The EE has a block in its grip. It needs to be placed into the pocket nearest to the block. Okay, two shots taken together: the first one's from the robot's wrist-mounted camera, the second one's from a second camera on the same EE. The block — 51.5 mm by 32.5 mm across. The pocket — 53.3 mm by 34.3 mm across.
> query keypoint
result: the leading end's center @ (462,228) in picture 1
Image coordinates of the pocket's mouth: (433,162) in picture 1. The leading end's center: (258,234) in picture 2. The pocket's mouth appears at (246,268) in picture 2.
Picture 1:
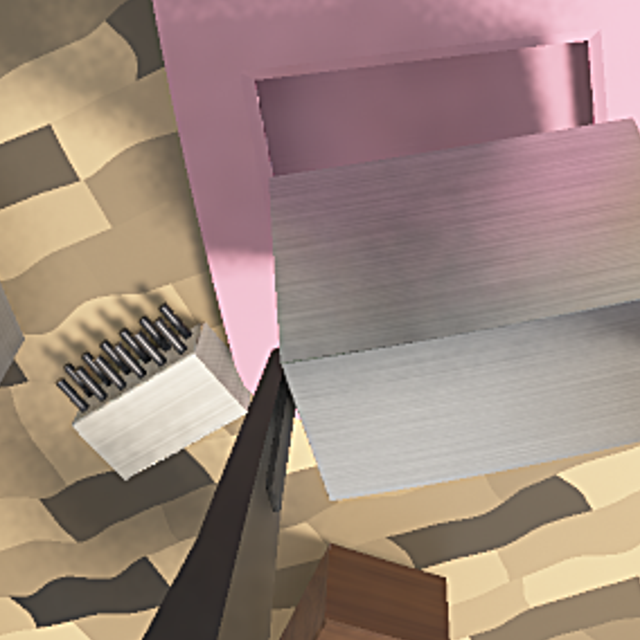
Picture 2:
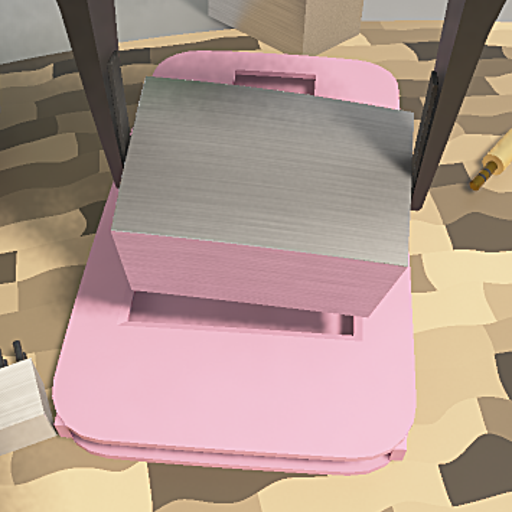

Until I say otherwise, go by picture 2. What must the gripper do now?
Tilt the block's rear end 3° left and 20° farther from the camera, pivoting on its leading end. Shift the block 3.0 mm left and 4.4 mm farther from the camera. Then guide it straight in.

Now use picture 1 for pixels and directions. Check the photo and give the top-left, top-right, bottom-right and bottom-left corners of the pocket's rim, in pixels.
(253,82), (589,42), (604,235), (291,272)

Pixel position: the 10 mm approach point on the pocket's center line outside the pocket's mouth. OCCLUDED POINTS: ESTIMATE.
(434,187)

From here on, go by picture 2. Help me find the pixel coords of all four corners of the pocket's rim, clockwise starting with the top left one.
(152,214), (355,226), (354,333), (126,318)

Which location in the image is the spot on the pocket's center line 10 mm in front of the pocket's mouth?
(245,241)

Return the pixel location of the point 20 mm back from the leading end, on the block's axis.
(265,194)

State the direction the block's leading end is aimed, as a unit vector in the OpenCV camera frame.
[-0.17, 0.18, 0.97]

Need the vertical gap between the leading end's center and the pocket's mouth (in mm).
17.1

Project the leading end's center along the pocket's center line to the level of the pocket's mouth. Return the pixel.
(258,282)

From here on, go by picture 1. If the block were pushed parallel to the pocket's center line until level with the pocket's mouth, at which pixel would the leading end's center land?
(458,182)
